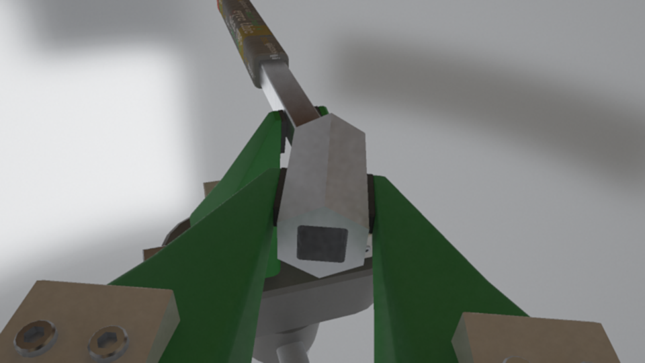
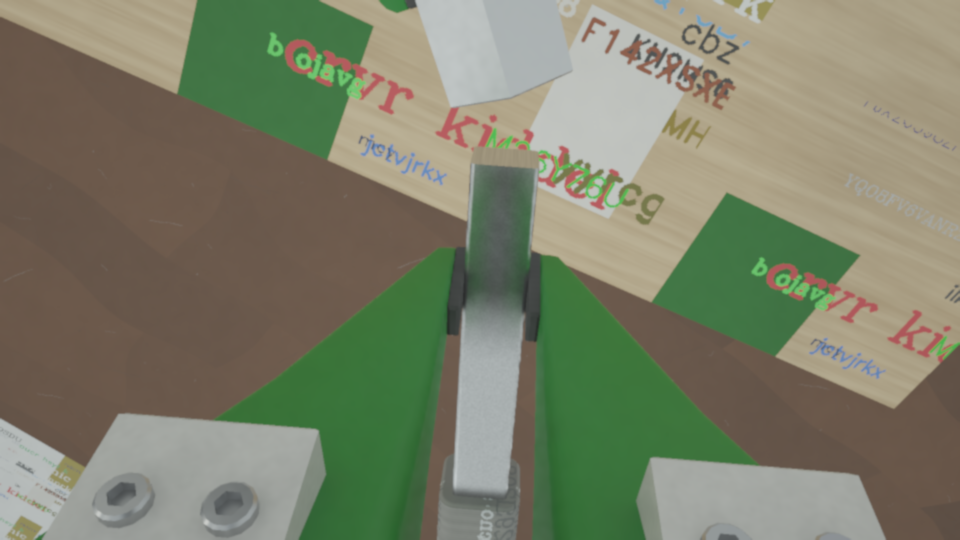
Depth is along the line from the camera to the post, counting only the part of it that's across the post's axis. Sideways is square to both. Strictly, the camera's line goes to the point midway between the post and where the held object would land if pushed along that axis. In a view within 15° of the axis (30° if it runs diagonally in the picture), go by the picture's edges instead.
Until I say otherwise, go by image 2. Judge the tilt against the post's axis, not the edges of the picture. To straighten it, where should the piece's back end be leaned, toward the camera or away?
It should be leaned away from the camera.
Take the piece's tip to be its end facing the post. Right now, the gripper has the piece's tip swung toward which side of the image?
Right
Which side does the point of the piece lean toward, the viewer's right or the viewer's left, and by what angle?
The viewer's right, 21°
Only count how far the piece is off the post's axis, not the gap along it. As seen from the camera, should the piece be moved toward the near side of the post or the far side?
near
